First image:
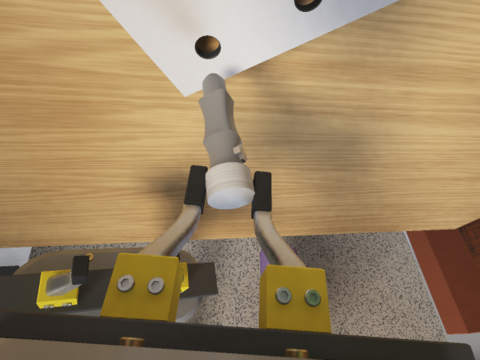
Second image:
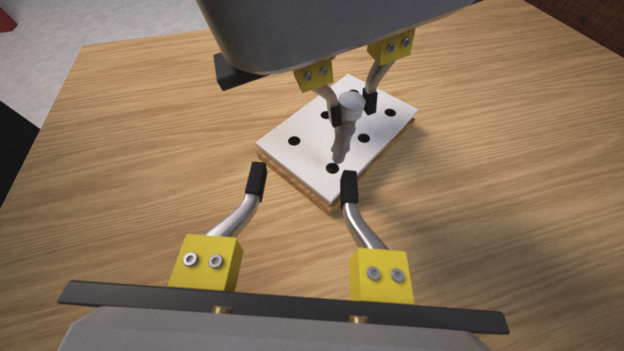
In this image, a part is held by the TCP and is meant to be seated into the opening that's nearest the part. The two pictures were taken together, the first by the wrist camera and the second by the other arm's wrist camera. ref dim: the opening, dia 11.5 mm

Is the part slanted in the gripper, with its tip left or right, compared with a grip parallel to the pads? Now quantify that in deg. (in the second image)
12 degrees left
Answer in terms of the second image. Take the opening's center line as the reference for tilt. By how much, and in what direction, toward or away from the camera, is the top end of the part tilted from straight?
2° away from the camera
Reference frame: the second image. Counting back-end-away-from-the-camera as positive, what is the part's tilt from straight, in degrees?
2 degrees
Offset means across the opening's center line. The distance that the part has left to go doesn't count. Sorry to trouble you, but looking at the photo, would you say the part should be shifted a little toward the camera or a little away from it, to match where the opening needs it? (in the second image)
away
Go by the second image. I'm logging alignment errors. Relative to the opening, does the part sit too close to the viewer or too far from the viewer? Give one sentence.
It sits too close to the viewer.
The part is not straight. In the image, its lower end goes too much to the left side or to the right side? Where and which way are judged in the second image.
left
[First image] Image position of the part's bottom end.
(212, 79)
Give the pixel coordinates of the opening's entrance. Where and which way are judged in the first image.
(207, 47)
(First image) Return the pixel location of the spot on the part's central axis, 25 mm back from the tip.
(219, 120)
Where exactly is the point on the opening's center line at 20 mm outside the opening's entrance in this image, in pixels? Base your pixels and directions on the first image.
(209, 76)
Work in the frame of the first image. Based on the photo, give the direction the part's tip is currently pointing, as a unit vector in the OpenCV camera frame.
[-0.15, -0.86, 0.49]
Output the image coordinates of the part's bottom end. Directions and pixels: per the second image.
(337, 160)
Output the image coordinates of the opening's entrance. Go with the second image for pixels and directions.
(332, 168)
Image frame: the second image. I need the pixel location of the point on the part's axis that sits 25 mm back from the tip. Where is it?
(342, 140)
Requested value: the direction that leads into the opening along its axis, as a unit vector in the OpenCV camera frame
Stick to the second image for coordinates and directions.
[0.01, 0.54, 0.84]
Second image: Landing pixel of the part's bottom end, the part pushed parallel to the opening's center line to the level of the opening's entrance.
(336, 171)
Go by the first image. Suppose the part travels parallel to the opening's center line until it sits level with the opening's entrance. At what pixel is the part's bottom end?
(211, 56)
